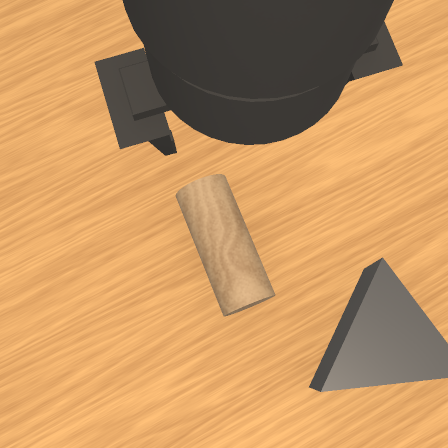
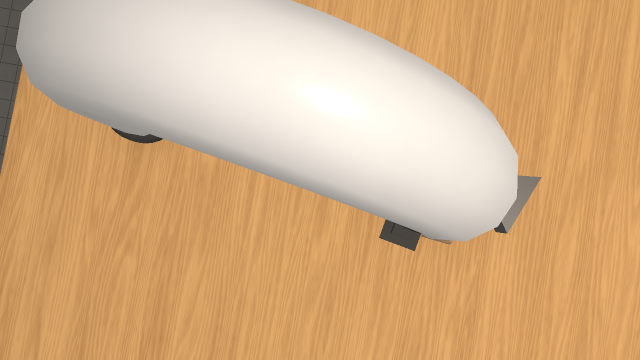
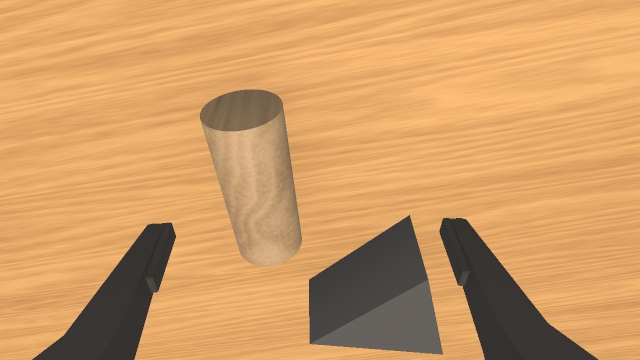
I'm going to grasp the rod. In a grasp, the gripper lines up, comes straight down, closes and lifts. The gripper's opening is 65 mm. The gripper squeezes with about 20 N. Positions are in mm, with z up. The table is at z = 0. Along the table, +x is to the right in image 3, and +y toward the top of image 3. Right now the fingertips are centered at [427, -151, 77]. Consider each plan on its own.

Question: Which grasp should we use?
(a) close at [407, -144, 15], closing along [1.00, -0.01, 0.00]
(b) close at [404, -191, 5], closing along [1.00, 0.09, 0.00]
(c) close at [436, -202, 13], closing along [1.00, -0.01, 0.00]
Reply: (b)

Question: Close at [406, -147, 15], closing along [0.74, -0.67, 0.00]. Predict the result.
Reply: A finger catches its edge, and pushes it aside.

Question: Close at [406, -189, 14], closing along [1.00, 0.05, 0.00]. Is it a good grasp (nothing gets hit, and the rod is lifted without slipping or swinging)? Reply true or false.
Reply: true

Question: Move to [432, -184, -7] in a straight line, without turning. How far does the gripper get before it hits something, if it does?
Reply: About 54 mm

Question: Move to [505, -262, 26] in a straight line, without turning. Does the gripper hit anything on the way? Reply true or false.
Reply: true

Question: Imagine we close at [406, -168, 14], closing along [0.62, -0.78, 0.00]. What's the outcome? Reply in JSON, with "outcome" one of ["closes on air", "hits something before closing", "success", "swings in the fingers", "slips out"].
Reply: {"outcome": "slips out"}

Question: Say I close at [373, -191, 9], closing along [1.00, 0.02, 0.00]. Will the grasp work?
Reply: No

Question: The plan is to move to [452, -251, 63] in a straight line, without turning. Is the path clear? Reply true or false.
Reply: true

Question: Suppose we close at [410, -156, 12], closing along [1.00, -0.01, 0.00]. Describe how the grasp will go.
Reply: It's held firmly, and lifts cleanly.

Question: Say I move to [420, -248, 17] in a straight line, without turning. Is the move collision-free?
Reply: No.
